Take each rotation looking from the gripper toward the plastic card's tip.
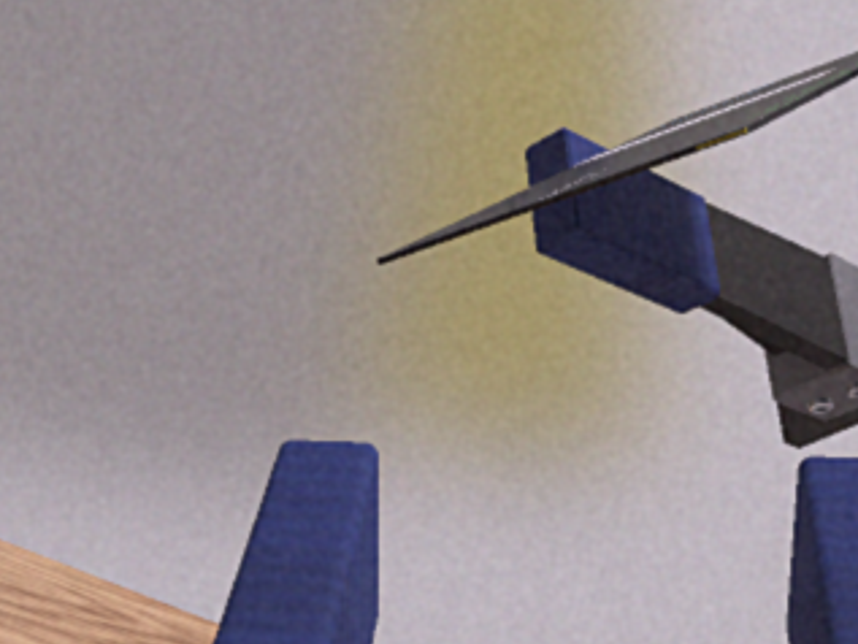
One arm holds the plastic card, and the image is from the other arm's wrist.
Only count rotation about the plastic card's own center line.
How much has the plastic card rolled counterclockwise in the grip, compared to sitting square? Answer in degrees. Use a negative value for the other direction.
7
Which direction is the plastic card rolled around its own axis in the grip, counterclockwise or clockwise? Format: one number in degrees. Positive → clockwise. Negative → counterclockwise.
-7
